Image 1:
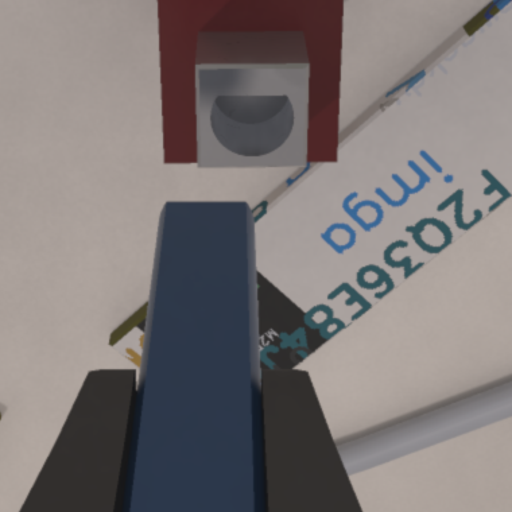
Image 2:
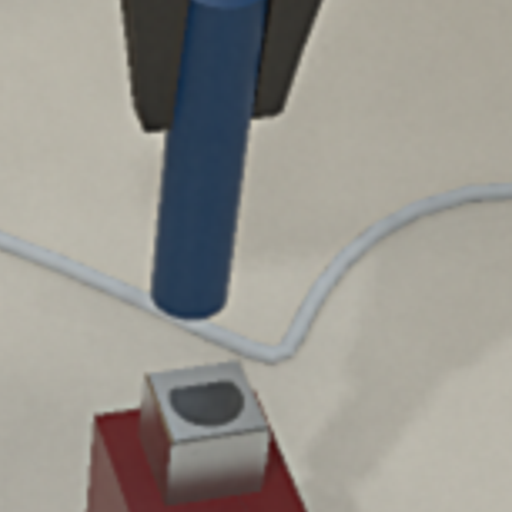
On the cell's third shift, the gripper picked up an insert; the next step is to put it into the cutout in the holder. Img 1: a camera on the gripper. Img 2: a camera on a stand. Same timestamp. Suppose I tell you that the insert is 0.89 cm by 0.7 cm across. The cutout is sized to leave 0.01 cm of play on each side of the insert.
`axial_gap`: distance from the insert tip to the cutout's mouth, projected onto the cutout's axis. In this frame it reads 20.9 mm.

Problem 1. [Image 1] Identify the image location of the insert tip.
(206, 226)
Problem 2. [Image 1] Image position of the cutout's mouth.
(252, 118)
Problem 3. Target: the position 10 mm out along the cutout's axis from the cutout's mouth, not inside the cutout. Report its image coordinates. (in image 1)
(253, 156)
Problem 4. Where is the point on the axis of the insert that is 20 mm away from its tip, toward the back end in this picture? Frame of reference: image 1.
(201, 349)
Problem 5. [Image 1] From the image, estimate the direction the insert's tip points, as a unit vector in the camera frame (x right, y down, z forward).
[0.00, -0.47, 0.88]
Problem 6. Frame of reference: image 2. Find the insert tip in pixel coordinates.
(188, 293)
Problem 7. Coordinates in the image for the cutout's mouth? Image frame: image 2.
(206, 399)
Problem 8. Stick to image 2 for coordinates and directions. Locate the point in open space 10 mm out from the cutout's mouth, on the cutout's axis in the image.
(213, 341)
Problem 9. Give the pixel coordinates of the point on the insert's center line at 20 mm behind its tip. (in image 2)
(203, 161)
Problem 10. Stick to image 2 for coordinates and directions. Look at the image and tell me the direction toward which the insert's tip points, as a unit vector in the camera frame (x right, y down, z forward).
[0.02, 0.71, 0.70]
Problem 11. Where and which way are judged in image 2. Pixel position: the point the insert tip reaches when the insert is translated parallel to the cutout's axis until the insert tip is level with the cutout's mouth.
(174, 417)
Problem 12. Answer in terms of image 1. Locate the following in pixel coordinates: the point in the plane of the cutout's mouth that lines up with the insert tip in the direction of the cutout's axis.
(210, 136)
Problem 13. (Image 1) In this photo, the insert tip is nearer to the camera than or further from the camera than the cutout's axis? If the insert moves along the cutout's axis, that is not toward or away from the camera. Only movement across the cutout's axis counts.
Further
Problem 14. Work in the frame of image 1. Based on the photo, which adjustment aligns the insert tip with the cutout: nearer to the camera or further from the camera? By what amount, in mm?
2 mm nearer
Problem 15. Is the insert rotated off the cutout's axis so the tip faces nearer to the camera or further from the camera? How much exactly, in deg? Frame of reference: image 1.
0°
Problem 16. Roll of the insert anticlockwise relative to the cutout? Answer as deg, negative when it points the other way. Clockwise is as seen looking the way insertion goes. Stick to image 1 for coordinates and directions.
0
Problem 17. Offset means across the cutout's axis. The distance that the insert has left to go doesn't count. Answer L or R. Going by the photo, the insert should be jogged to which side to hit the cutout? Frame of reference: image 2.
R
